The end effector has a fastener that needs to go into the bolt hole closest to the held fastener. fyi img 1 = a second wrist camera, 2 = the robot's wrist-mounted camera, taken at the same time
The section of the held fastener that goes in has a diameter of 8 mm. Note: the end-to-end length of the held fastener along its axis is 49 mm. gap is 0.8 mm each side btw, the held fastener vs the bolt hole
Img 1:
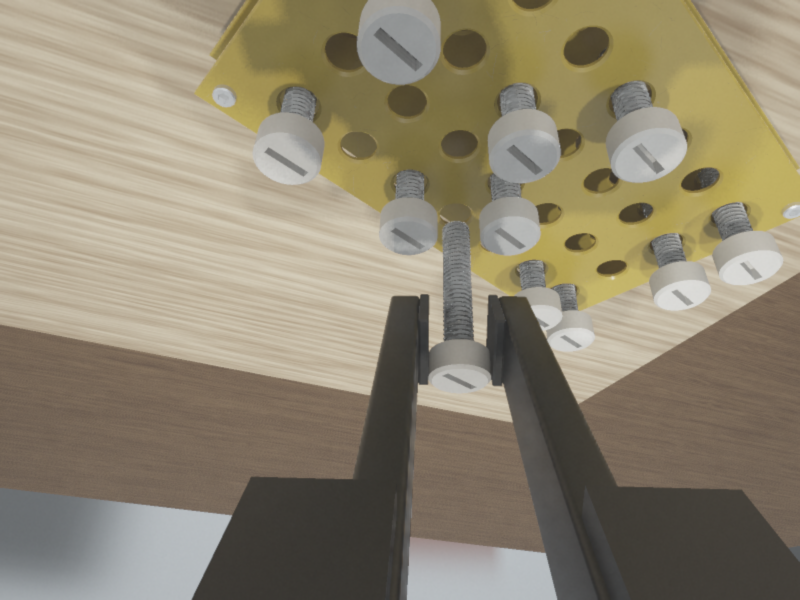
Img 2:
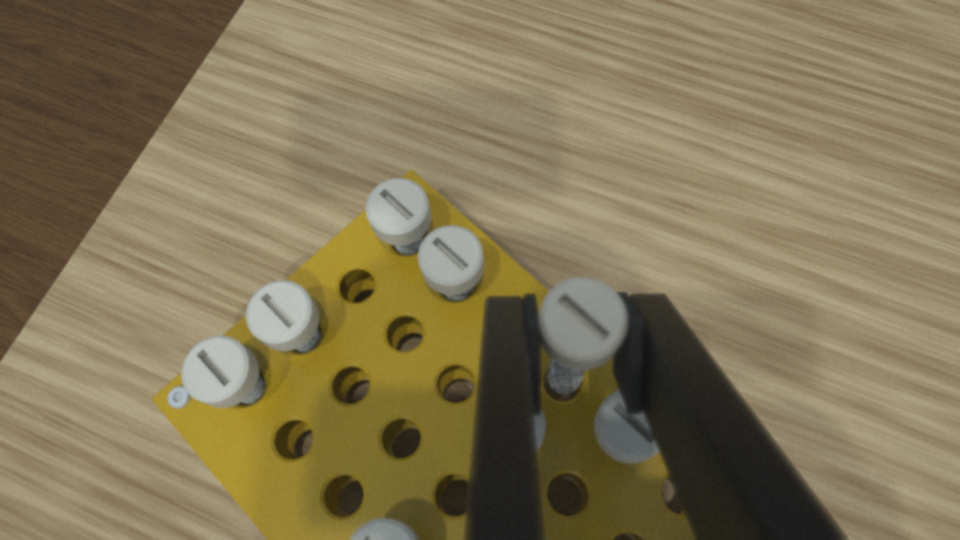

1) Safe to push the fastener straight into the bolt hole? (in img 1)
Yes. It's lined up and straight, so push it straight in.
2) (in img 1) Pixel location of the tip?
(455,229)
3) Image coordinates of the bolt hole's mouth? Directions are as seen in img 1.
(455,216)
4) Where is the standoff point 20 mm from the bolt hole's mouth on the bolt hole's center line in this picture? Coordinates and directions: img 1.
(456,270)
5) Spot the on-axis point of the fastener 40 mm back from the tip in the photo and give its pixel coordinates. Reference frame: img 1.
(458,350)
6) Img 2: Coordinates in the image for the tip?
(564,377)
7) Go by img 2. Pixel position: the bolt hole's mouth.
(562,381)
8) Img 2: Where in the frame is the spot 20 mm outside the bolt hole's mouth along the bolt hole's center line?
(568,362)
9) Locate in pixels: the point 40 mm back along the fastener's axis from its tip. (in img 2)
(579,330)
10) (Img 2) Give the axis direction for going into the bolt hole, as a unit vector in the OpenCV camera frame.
[0.04, 0.36, 0.93]
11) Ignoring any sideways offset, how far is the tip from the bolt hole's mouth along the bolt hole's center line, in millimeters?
5 mm
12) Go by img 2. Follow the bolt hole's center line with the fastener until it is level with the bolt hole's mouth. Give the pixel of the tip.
(562,382)
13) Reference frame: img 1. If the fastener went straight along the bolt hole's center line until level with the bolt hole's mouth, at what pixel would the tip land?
(455,215)
